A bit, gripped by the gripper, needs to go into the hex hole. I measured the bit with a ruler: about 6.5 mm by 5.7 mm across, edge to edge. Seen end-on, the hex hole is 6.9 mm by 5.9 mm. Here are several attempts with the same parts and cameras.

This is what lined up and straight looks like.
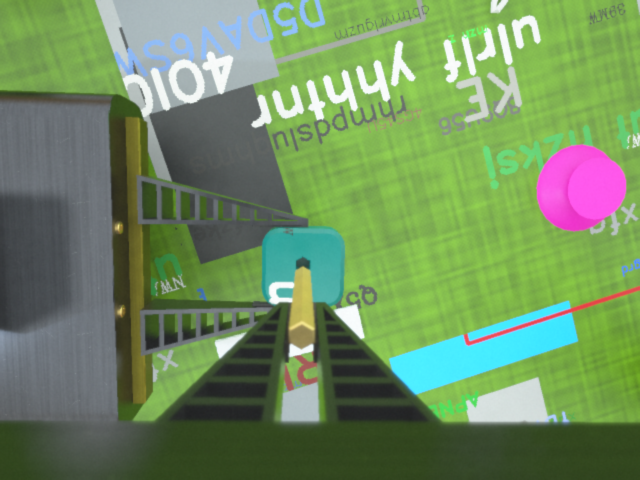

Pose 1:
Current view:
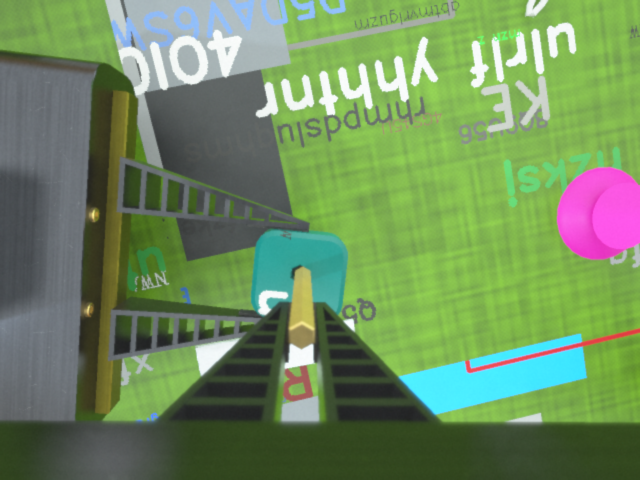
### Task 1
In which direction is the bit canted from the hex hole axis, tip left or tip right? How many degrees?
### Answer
0°
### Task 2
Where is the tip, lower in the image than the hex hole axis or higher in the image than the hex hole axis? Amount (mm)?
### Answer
Lower, 0.1 mm
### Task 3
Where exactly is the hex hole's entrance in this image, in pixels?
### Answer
(299, 274)

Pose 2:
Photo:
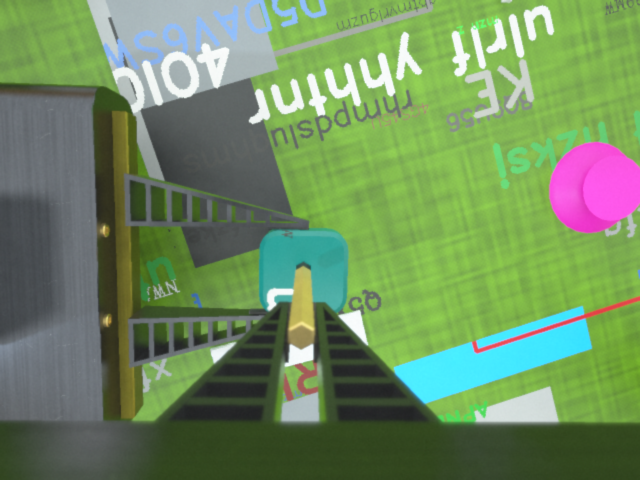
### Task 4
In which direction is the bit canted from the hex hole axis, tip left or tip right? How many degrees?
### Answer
0°
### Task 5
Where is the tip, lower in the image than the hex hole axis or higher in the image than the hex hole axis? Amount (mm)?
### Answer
0.0 mm
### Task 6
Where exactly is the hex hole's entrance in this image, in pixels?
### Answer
(303, 270)

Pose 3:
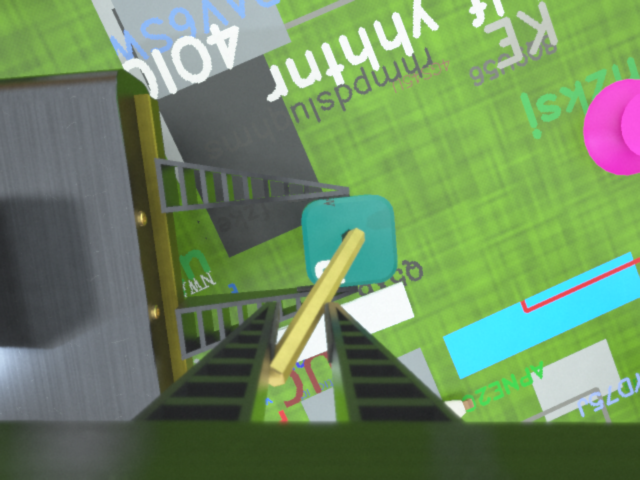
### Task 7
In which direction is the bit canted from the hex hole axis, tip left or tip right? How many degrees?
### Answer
Right, 22°
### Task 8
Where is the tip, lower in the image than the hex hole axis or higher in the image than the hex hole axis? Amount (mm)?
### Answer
Higher, 2.1 mm
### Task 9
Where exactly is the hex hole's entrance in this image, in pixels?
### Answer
(349, 238)

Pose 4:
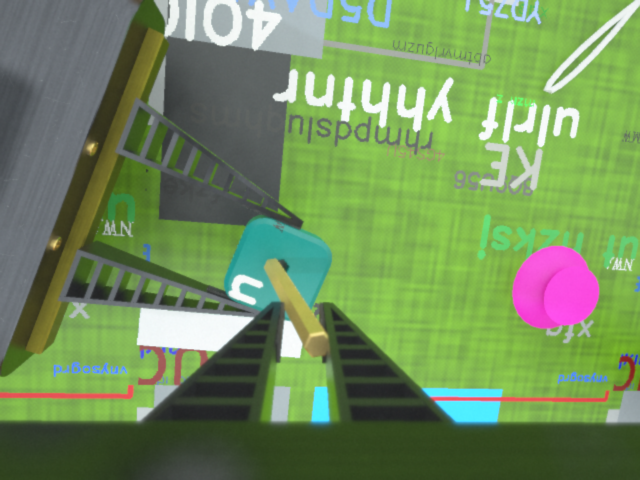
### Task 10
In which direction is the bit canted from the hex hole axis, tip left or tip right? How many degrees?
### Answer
Left, 7°
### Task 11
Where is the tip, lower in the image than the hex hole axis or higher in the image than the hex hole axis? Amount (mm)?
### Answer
Higher, 1.1 mm
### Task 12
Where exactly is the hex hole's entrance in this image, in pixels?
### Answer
(280, 268)

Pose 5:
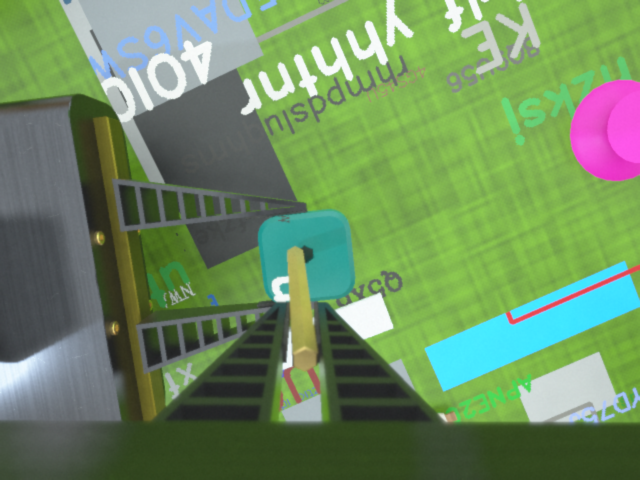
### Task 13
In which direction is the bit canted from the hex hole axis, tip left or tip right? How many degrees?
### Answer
Left, 7°
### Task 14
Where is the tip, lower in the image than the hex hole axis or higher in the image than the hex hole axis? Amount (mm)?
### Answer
Higher, 0.8 mm
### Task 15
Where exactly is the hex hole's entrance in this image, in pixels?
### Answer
(305, 254)

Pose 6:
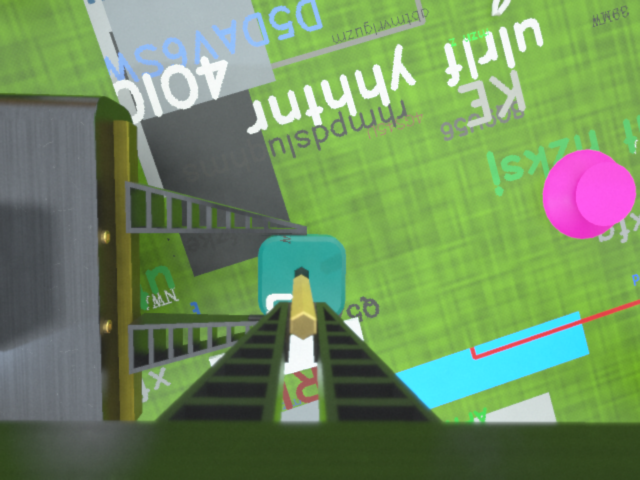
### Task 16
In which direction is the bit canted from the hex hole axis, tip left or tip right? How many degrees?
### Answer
0°
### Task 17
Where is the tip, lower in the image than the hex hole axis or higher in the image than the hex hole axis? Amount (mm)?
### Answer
Lower, 1.3 mm
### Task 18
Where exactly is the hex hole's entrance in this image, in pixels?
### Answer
(301, 275)

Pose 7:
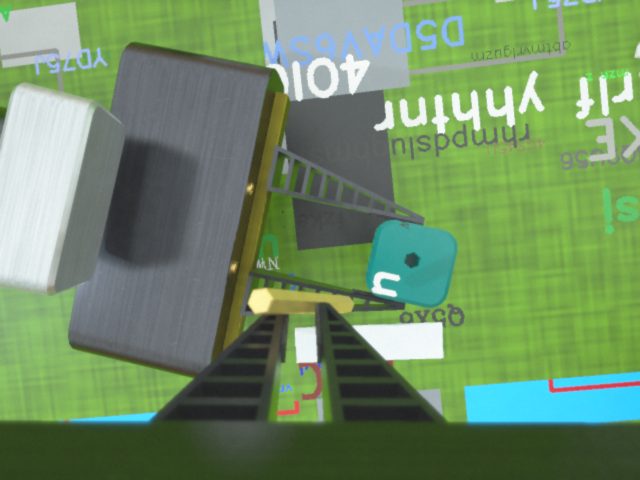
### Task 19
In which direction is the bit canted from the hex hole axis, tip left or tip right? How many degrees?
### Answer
Right, 14°
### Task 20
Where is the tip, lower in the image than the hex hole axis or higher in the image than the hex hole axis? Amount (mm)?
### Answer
Lower, 14.9 mm
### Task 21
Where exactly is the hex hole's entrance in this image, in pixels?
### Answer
(412, 260)
